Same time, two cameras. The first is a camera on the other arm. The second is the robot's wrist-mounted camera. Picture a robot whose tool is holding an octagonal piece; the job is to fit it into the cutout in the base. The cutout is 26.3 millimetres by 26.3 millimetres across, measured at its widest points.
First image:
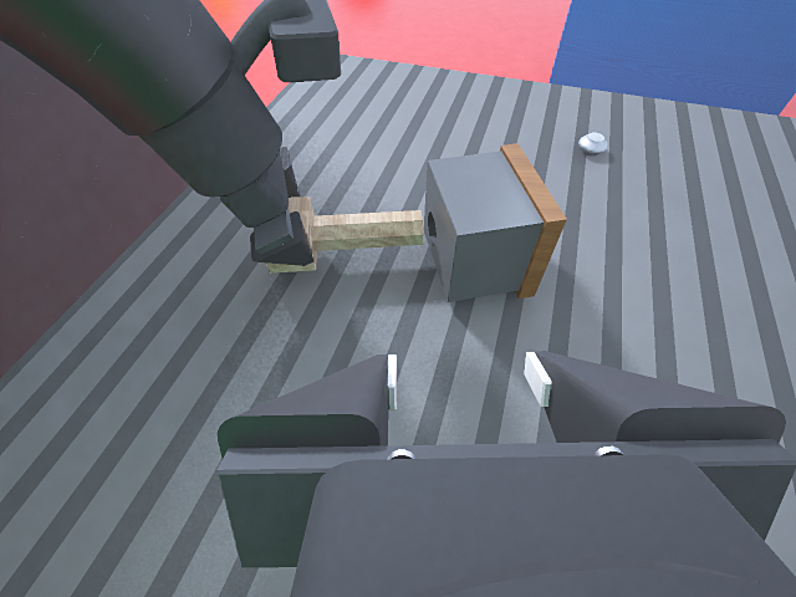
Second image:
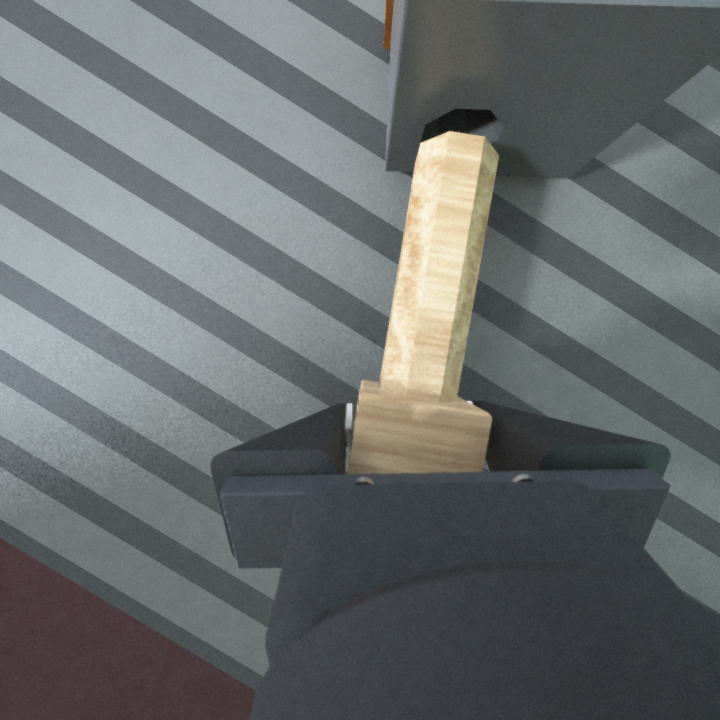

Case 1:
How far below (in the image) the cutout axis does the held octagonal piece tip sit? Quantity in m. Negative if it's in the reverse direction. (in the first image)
-0.0023
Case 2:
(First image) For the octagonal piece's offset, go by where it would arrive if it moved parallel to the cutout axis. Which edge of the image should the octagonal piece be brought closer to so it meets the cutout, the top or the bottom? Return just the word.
bottom
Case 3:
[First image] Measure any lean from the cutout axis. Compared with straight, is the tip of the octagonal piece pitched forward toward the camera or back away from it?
The tip is pitched forward toward the camera.
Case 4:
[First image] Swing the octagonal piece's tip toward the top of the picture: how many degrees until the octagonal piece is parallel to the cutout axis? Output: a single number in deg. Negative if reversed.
5
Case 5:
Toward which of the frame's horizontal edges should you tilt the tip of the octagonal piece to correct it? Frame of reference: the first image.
Toward the top edge
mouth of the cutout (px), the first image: (432, 229)
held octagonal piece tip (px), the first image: (420, 227)
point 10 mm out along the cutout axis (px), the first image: (419, 231)
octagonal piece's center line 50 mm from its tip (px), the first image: (356, 231)
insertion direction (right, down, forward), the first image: [0.98, -0.16, 0.11]
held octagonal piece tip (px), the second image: (455, 158)
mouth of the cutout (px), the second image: (460, 136)
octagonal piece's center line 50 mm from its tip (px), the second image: (431, 302)
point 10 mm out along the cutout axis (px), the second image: (458, 166)
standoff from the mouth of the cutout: 0.0085 m
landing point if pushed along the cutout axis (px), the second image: (456, 133)
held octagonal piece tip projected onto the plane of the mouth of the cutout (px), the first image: (431, 226)
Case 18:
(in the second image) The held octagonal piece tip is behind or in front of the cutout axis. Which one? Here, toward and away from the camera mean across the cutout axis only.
in front
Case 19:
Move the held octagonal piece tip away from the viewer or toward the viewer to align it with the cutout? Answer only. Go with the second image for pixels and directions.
away
